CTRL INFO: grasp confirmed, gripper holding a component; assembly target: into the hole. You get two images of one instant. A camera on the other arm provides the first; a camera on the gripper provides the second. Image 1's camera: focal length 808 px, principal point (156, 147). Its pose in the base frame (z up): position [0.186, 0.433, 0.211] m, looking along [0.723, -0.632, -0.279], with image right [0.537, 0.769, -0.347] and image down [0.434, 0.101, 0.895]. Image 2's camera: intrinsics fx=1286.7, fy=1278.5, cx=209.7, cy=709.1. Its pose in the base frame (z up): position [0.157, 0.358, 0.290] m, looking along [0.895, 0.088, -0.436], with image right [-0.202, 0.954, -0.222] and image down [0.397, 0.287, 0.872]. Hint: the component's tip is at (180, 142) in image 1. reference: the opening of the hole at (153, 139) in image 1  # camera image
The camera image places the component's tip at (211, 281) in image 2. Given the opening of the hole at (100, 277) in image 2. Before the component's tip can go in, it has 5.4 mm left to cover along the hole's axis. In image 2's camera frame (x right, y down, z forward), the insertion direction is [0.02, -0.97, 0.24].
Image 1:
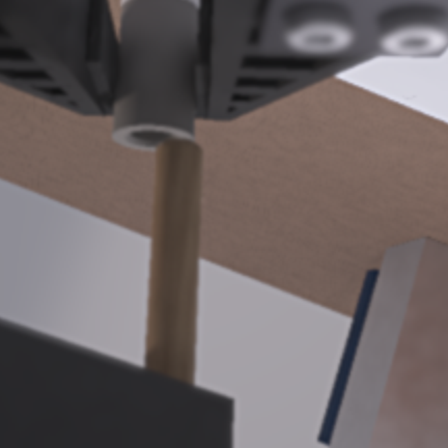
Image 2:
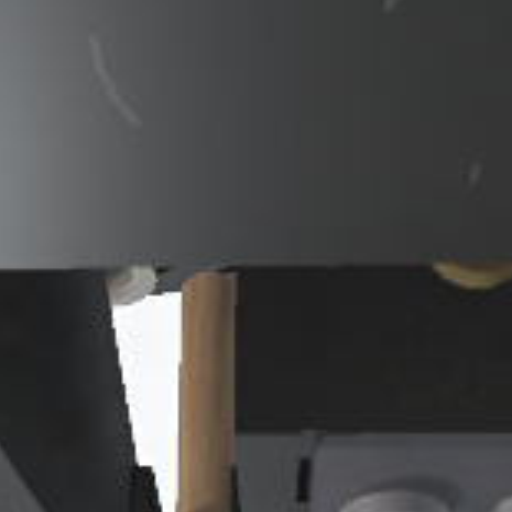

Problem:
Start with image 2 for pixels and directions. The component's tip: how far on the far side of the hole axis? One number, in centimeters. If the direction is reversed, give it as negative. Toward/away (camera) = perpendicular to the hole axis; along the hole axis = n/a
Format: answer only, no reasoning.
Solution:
-0.87
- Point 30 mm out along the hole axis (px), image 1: (143, 312)
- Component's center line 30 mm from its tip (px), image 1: (170, 340)
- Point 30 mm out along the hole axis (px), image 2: (92, 490)
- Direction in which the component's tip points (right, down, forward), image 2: [0.02, -0.97, 0.24]
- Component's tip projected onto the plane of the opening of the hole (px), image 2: (211, 243)
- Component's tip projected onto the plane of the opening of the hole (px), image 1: (181, 109)
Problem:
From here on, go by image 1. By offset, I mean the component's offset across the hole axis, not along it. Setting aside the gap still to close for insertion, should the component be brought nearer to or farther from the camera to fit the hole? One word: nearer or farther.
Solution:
farther
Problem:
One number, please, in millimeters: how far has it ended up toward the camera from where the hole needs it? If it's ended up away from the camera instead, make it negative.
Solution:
+15.9 mm
